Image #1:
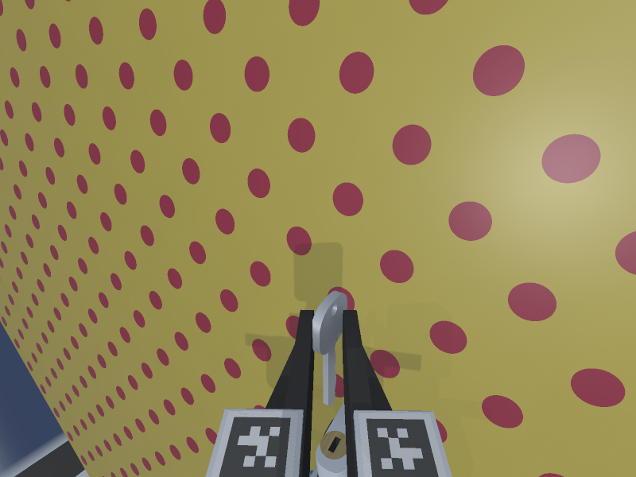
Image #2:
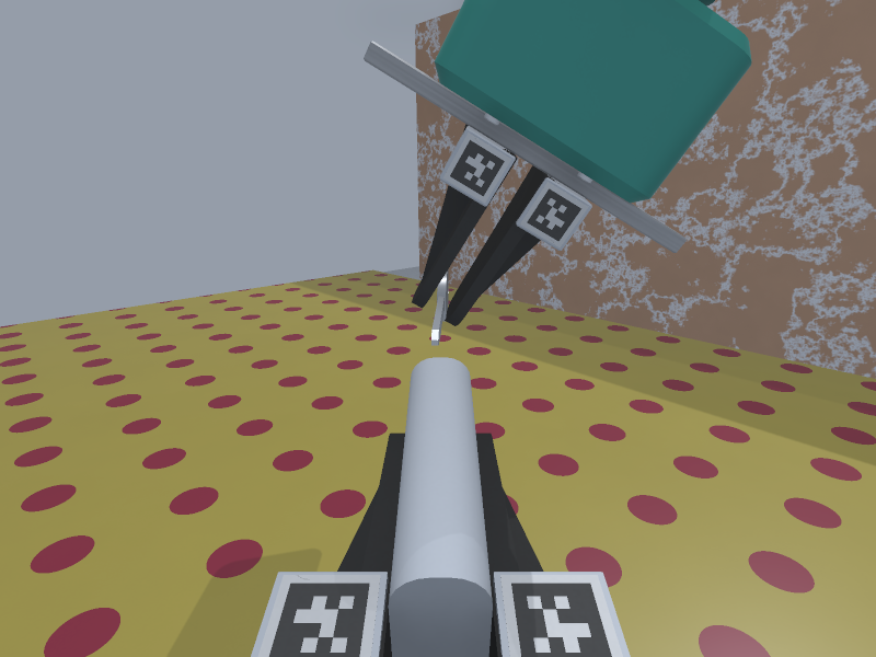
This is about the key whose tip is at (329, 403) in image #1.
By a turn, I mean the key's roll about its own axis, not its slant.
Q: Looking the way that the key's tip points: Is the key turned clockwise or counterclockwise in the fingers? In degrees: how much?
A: clockwise, 29.5°
